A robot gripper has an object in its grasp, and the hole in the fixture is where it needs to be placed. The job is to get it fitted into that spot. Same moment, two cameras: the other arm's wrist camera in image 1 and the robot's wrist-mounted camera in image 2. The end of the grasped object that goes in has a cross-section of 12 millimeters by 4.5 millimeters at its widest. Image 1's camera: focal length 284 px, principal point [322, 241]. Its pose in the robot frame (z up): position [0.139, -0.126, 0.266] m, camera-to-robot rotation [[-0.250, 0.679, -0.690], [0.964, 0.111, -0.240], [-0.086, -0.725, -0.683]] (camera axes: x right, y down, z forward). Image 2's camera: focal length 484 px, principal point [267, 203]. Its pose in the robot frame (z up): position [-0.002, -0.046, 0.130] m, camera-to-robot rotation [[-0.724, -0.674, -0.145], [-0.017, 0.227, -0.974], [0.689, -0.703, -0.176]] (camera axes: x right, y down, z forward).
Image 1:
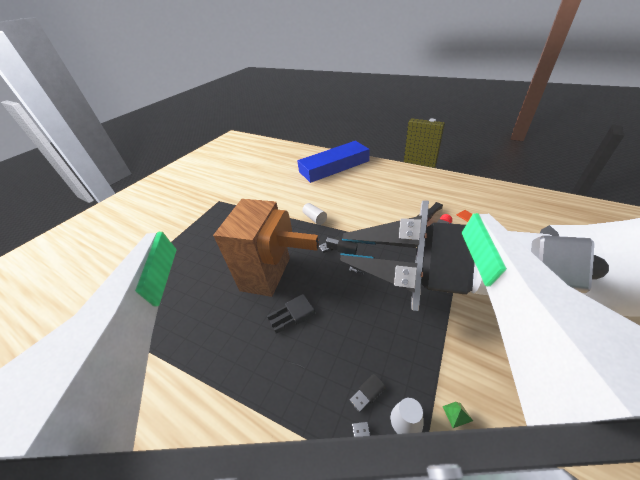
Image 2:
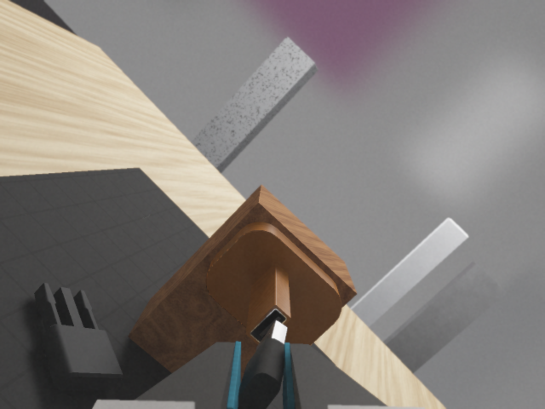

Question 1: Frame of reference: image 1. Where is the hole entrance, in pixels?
[317, 242]

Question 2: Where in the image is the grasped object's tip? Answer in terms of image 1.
[326, 242]

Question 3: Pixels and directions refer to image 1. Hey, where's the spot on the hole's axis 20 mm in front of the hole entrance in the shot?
[336, 245]

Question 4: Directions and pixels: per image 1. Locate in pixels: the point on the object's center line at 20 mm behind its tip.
[346, 247]

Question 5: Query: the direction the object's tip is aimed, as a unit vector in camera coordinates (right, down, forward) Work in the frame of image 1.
[-0.95, -0.23, 0.21]

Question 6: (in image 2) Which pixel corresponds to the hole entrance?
[268, 326]

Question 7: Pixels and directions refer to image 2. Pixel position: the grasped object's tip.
[272, 337]

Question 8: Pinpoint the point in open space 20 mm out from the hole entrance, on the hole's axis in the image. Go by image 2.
[267, 357]

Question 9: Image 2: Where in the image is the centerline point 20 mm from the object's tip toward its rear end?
[262, 374]

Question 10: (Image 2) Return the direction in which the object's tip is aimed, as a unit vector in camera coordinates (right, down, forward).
[0.14, -0.26, 0.96]

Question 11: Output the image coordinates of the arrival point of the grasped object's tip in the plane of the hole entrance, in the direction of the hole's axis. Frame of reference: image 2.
[272, 323]

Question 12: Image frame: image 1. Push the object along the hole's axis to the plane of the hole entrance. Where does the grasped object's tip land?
[317, 241]

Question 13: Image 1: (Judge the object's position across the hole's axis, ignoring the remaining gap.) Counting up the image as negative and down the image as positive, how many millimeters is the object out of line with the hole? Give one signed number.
-1.4 mm

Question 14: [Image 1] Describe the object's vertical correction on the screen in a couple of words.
Move it down

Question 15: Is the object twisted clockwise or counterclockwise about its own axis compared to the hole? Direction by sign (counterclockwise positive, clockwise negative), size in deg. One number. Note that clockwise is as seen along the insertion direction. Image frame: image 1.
12

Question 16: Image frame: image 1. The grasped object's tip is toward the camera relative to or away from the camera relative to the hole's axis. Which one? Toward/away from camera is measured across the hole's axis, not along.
Toward

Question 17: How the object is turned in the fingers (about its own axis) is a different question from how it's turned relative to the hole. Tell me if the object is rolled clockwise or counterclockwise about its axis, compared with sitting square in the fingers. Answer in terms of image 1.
Clockwise

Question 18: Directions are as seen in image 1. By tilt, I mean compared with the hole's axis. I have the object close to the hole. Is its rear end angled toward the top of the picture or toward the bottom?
Bottom

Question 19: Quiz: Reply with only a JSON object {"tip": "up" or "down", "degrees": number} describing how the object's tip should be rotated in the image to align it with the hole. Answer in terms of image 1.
{"tip": "down", "degrees": 7}

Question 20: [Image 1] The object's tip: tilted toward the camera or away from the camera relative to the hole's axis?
Toward
